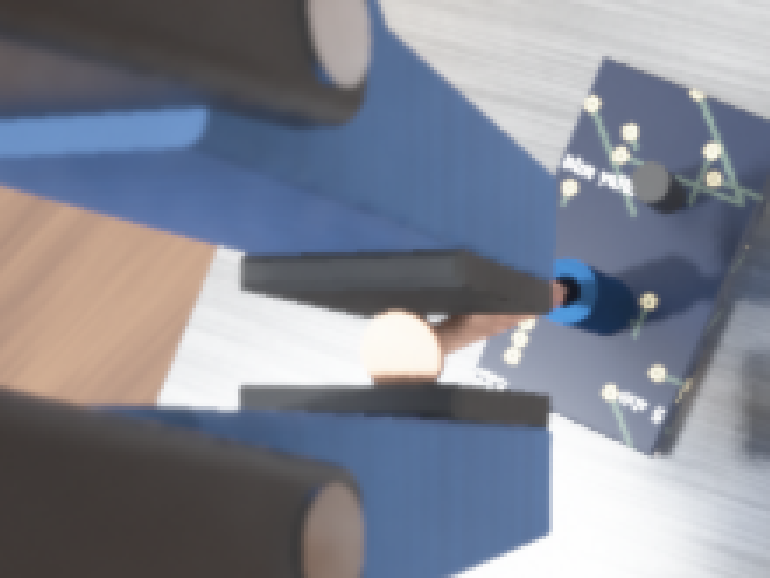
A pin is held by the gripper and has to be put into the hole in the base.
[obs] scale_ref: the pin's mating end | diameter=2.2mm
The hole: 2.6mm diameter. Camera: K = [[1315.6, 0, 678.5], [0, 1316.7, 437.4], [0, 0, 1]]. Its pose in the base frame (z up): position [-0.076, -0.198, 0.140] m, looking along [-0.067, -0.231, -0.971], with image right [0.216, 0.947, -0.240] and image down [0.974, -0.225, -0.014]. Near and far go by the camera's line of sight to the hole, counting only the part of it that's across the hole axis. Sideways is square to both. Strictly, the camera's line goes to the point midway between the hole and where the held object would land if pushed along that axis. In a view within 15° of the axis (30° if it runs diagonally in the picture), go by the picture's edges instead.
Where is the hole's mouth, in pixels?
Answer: [565, 291]
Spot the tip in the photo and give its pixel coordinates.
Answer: [563, 289]
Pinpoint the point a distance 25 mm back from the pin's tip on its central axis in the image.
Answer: [430, 343]
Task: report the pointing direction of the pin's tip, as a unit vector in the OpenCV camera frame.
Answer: [0.23, -0.23, 0.94]
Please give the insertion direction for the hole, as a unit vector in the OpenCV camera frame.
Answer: [0.24, 0.01, 0.97]
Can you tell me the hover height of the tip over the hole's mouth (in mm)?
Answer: 0.2 mm
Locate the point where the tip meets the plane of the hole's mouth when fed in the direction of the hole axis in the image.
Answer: [564, 289]
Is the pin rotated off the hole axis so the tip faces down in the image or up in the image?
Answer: Up
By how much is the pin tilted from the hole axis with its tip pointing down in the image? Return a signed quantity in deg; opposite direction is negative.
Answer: -13
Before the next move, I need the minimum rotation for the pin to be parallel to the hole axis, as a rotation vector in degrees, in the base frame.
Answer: [-3, -14, 0]
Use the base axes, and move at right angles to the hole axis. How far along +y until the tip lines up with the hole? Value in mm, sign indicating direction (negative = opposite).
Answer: 0.1
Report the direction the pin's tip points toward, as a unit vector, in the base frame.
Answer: [-0.24, 0.06, -0.97]
